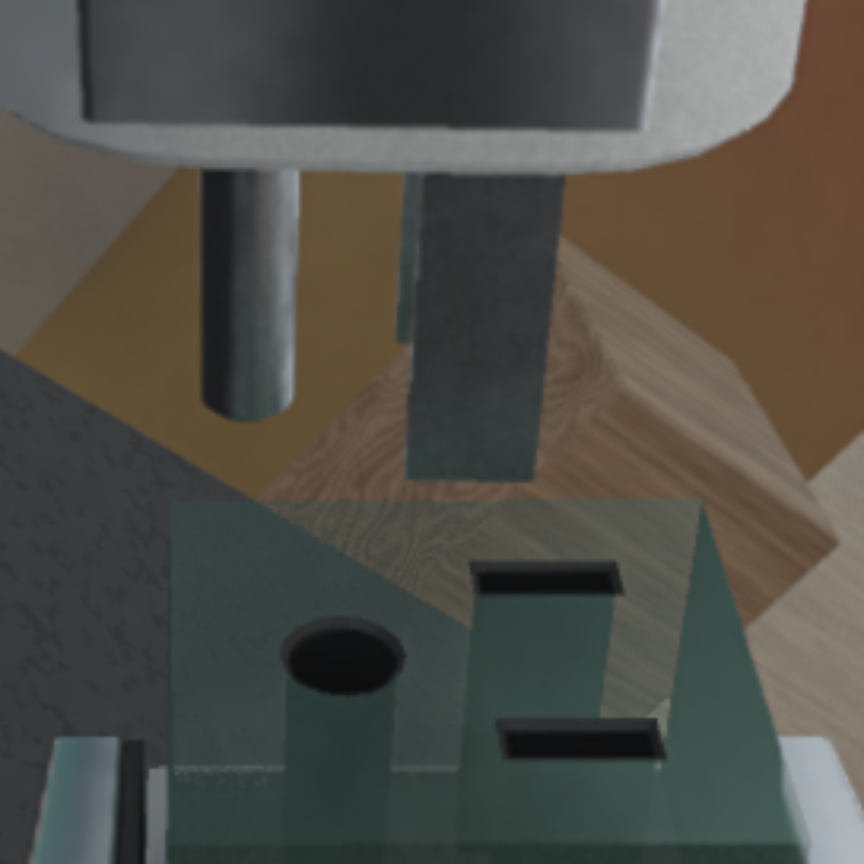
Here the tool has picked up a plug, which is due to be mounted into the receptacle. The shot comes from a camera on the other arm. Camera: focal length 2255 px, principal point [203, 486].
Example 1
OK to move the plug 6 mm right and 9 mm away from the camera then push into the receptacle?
Not yet. That move goes the wrong way. Roll the plug 2° counterclockwise, as seen from its tail end. Move the plug 6 mm right and 9 mm towards the camera. Then slide it straight in.
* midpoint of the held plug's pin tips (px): [360, 404]
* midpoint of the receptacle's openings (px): [460, 654]
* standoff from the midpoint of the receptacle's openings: 9 mm
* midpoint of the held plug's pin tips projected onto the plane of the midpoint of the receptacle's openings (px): [353, 539]
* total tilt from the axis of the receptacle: 0°
